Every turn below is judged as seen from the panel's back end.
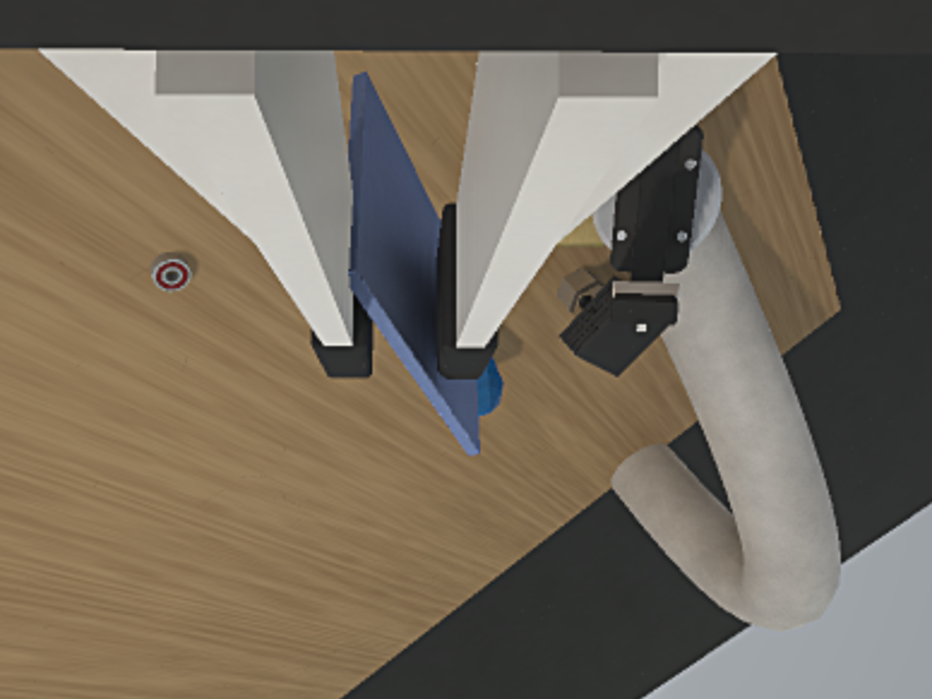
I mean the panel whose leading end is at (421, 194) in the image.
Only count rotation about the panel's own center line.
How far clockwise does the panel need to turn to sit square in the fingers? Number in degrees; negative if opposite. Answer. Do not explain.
+23

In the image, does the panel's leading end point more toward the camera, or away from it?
away

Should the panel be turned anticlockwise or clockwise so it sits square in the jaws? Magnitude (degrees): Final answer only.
23 degrees clockwise
